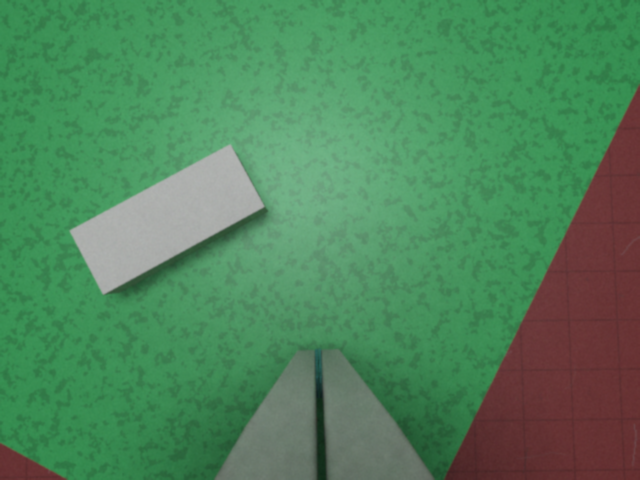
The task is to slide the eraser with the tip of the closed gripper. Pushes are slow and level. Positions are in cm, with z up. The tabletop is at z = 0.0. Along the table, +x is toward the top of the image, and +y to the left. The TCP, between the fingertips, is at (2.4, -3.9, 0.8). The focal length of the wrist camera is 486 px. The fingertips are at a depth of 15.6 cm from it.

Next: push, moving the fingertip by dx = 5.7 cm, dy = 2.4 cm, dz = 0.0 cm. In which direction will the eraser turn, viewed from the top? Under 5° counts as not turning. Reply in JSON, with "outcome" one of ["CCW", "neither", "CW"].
{"outcome": "CCW"}

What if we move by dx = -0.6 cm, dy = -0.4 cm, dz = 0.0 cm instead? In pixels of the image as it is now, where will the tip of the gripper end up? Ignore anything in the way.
(330, 378)

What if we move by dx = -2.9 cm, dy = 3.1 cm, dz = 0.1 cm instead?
(219, 451)

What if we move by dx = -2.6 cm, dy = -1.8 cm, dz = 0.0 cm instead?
(373, 442)
